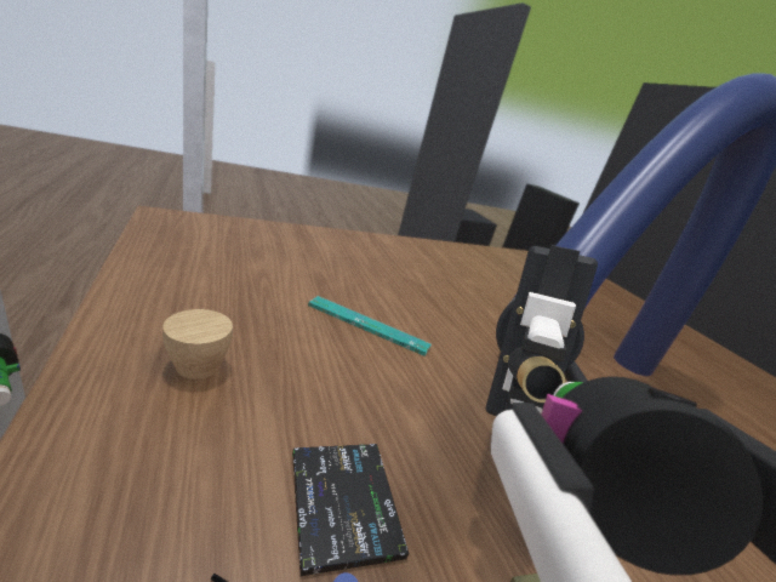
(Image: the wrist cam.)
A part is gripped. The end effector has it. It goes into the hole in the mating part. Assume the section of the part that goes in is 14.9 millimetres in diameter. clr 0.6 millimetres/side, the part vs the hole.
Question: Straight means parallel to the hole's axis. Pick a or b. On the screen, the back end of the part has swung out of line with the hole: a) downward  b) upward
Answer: b
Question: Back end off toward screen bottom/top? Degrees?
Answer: Toward screen top, 10°
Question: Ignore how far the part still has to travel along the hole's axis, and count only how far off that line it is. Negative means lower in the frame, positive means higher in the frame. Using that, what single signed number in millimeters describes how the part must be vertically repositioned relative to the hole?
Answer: -1 mm
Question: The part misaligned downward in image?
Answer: No
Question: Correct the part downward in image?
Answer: Yes
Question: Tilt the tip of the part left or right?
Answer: Left
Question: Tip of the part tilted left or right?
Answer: Right
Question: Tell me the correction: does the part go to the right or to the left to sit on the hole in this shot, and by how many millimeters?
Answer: To the left, 4 millimeters
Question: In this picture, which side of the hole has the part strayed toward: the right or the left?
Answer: It has strayed toward the right.
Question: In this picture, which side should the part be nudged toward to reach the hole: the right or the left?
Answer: It should be nudged toward the left.
